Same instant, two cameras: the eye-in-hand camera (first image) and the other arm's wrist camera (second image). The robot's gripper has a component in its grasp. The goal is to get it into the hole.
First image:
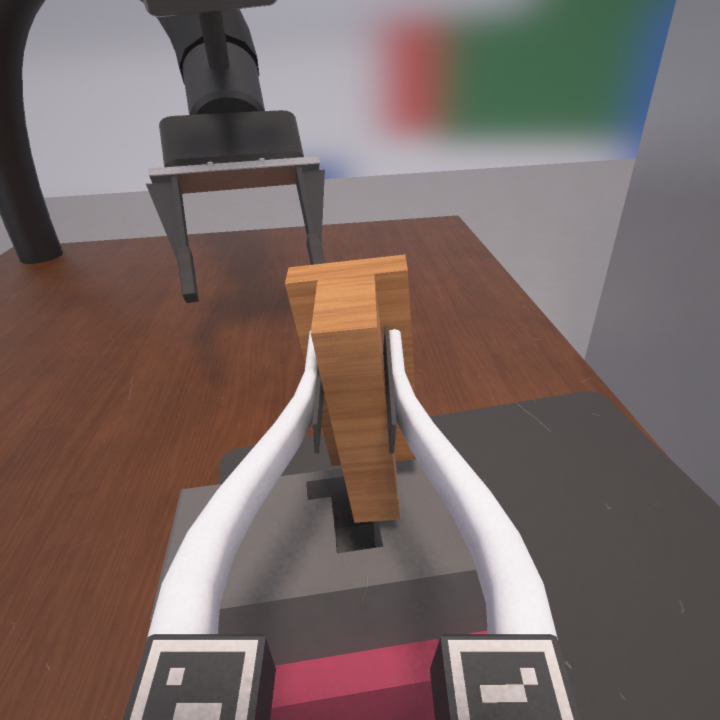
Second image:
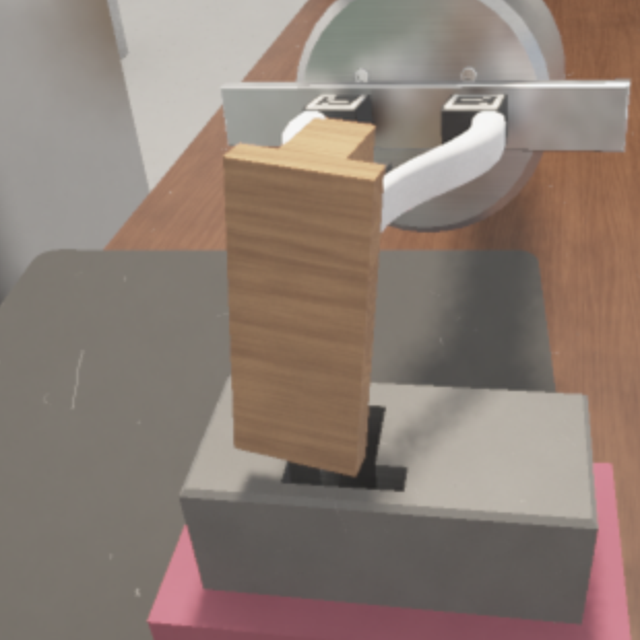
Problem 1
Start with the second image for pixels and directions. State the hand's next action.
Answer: Swing the component's top 6° left and 5° towards the camera, pivoting on its tip. Roll it 8° counterclockwise, as seen from its top. Shift the component 0.93 cm right and 0.16 cm away from the camera. Then slide it straight in.
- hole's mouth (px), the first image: (354, 509)
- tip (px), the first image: (375, 479)
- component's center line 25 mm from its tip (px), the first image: (368, 432)
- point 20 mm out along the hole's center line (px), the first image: (350, 469)
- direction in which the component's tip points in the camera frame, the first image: [0.12, 0.76, 0.63]
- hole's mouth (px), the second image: (351, 443)
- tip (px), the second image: (314, 425)
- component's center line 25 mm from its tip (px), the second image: (316, 345)
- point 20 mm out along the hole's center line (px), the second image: (346, 388)
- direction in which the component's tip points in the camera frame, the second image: [-0.05, 0.83, 0.55]
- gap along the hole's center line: 0.96 cm
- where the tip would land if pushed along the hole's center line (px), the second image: (317, 451)
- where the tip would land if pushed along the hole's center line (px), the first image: (376, 498)
